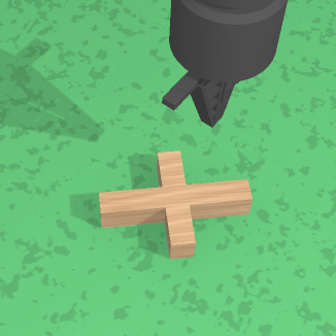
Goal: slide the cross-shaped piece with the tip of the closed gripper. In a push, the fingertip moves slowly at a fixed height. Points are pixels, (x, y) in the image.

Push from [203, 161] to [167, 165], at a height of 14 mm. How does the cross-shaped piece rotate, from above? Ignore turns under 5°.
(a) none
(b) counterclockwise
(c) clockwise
b
